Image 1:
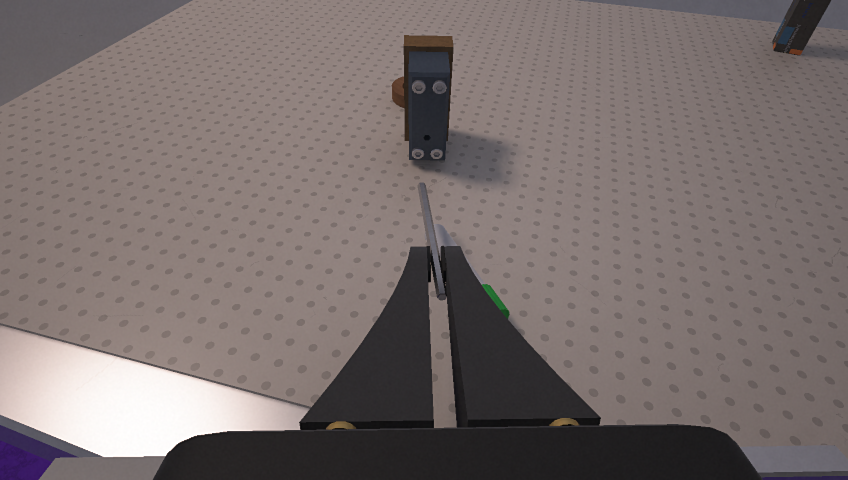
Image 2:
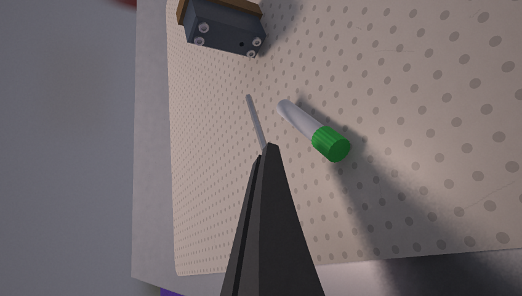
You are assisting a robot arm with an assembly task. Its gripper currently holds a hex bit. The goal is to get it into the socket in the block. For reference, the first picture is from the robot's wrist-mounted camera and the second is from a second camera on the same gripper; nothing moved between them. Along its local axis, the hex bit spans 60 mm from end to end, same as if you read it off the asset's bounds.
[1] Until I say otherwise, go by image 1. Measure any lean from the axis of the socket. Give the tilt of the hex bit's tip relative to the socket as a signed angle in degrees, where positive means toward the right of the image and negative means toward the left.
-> -6°
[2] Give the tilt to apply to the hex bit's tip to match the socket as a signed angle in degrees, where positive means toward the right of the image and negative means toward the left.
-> +6°
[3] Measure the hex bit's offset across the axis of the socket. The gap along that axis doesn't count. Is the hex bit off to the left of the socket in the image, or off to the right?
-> It's off to the left.
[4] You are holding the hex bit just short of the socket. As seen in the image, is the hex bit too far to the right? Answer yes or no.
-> No
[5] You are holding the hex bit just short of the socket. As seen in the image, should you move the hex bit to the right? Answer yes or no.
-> Yes
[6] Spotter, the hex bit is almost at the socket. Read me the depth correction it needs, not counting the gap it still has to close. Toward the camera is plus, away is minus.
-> -5.8 mm
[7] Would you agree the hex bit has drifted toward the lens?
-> Yes
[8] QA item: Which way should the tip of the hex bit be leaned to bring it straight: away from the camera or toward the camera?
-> The tip should be leaned 5° toward the camera.
